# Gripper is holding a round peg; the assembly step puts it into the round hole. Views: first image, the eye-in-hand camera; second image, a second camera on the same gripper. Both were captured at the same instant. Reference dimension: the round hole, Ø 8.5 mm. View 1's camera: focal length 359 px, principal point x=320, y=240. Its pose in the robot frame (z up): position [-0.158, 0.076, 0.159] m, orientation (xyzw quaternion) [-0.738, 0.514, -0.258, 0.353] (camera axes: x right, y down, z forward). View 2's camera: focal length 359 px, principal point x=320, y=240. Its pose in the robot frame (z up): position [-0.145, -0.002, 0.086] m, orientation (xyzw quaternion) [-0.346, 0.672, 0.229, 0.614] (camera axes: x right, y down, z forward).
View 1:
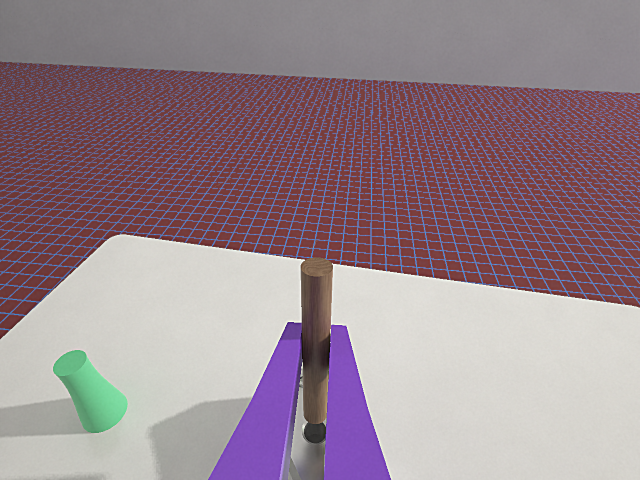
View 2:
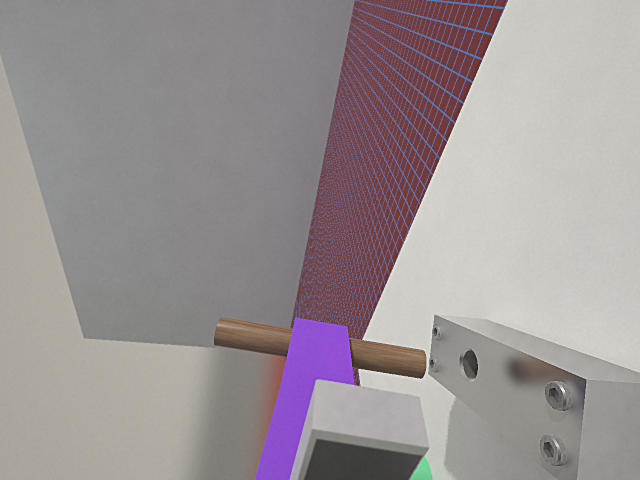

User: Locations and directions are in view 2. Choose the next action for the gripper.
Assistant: Swing the round peg's rear end 4.8 degrees toward the bottom of the picture and 5.0 degrees toward the viewer, pivoting on its leading end. Move the round peg 0.0009 m toward the top of the picture and 0.0006 m away from the viewer. Then push it straight in.
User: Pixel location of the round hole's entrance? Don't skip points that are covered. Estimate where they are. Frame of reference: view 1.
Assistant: x=315, y=430
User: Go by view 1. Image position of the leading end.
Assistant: x=315, y=412
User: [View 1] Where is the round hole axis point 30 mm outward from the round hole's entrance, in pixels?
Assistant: x=316, y=387
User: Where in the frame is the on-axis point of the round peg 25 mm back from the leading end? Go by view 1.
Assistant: x=315, y=363
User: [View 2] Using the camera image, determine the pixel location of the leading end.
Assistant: x=421, y=364
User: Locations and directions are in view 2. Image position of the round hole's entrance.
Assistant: x=468, y=364
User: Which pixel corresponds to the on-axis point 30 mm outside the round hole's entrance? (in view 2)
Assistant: x=374, y=357
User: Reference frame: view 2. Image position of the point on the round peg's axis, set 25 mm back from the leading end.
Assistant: x=339, y=350
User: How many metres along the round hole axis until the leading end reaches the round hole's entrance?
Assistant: 0.0155 m
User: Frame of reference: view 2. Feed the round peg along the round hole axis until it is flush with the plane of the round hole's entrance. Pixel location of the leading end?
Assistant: x=469, y=367
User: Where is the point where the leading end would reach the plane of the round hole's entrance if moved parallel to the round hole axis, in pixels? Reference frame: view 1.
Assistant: x=314, y=433
